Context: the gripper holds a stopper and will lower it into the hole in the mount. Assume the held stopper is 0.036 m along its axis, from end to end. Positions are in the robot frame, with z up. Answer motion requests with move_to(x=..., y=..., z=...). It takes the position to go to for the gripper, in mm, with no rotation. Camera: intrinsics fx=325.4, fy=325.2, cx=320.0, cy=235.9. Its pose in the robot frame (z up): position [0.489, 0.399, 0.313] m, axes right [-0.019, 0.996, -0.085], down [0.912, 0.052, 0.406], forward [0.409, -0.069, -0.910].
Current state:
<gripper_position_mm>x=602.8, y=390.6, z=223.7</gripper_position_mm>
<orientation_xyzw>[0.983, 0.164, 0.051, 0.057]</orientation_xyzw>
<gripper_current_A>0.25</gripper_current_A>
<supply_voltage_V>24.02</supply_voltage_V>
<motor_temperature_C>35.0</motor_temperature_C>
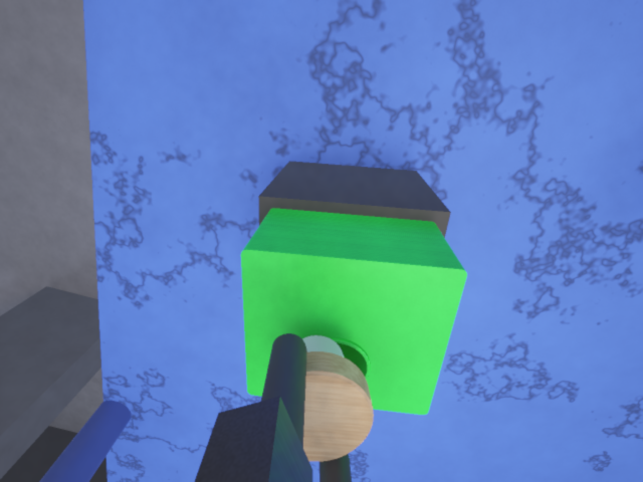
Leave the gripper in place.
move_to(x=602.8, y=390.6, z=223.7)
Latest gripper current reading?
0.25 A
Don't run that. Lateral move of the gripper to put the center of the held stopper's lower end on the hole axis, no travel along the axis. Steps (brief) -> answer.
Now at x=602.8, y=390.6, z=223.7
Move by x=8.7, y=9.5, z=0.0
x: 602.8 + 8.7 = 611.5
y: 390.6 + 9.5 = 400.1
z: 223.7 + 0.0 = 223.7
=> move_to(x=611.5, y=400.1, z=223.7)
